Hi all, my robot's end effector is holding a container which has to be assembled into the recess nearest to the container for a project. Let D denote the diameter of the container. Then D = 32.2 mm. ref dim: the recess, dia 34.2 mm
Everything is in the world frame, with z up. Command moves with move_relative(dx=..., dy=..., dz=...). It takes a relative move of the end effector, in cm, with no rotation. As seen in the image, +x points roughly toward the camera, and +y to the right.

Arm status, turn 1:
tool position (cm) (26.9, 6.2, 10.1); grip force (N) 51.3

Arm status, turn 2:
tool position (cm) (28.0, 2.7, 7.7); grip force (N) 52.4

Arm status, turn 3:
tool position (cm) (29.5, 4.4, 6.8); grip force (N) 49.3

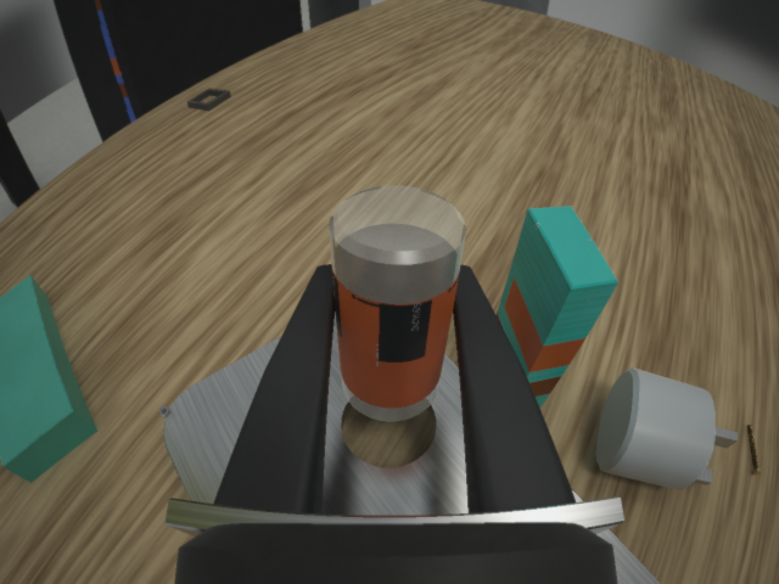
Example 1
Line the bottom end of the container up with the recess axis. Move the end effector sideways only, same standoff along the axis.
move_relative(dx=0.8, dy=0.0, dz=0.0)
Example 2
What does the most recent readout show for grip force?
49.3 N
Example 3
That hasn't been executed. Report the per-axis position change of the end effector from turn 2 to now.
(1.5, 1.7, -0.9)
